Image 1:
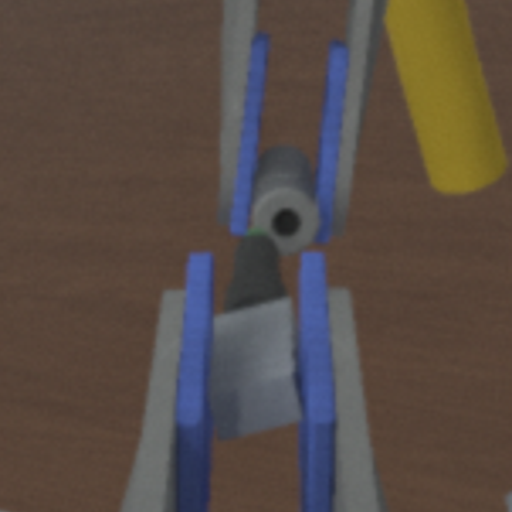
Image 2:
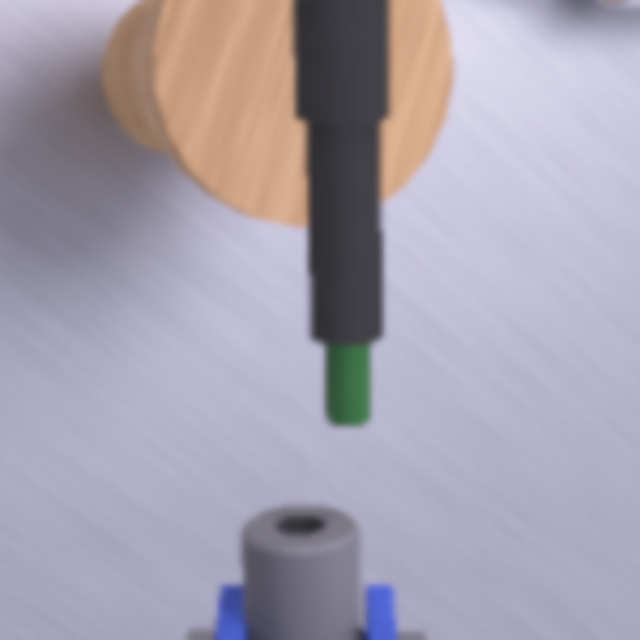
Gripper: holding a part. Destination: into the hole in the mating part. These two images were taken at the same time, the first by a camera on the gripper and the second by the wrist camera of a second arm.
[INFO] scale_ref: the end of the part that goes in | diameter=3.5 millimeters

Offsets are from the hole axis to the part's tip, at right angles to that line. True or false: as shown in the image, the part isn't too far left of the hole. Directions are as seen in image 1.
False

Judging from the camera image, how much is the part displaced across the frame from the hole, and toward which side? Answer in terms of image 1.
3.9 mm toward the left

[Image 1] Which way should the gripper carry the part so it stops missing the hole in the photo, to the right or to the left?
It should carry it to the right.
